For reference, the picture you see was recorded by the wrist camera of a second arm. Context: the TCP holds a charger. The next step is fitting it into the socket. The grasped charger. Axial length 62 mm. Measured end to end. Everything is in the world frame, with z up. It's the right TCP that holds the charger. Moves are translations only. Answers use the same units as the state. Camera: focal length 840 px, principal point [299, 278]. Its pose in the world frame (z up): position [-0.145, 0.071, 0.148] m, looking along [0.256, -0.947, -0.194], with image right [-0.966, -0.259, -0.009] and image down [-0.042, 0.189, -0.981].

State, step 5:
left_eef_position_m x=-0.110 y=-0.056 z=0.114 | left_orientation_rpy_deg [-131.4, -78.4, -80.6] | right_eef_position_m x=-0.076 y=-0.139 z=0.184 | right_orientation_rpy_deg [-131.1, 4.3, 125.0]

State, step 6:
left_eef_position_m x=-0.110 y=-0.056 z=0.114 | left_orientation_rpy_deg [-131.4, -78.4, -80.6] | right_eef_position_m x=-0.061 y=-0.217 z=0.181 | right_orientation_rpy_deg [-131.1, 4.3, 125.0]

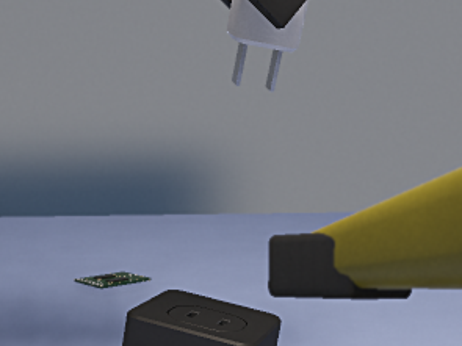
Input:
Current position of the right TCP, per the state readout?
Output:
x=-0.061 y=-0.217 z=0.181
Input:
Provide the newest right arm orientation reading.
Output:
[-131.1, 4.3, 125.0]
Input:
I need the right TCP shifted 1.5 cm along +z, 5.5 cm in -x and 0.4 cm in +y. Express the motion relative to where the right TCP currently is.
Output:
x=-0.055 y=0.004 z=0.015
